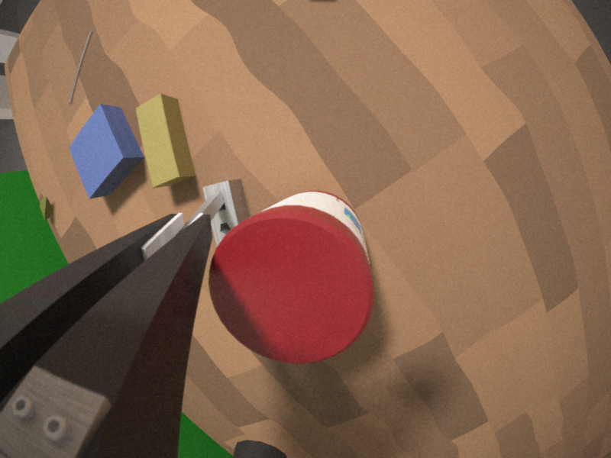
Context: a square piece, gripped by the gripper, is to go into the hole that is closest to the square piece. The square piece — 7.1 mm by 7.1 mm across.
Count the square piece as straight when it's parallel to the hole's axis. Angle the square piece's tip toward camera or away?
toward
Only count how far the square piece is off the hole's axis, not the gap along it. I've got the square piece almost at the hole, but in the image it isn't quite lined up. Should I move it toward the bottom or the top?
bottom
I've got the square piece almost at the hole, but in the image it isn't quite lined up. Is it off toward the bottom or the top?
top
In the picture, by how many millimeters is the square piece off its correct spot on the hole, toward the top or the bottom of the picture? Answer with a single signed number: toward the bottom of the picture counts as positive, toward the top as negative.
-3.8 mm
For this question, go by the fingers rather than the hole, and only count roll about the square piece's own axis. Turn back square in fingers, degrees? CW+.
+20°
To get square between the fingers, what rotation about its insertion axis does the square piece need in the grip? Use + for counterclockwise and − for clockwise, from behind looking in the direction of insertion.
-20°
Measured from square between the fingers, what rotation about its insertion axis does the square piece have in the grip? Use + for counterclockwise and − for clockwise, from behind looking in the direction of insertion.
20°
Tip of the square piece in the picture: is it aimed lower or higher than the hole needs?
higher
